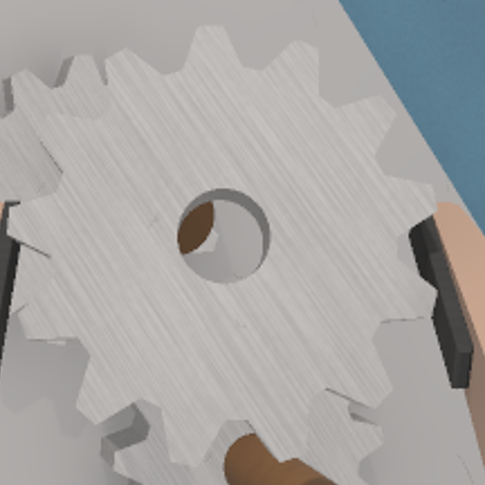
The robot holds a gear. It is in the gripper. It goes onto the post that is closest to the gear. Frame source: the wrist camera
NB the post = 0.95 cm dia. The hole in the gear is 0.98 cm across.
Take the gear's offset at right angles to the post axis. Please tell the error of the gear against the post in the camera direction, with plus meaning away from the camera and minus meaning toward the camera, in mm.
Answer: +4 mm
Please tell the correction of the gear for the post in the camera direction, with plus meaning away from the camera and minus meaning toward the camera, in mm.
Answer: -4 mm
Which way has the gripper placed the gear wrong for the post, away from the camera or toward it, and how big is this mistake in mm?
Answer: Away from the camera, 4 mm.
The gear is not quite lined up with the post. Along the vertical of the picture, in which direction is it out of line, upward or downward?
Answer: Downward
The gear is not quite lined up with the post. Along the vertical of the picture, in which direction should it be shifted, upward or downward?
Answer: Upward
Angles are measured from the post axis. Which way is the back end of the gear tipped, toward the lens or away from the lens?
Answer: Toward the lens
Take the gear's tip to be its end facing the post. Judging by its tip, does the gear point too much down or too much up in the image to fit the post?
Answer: down
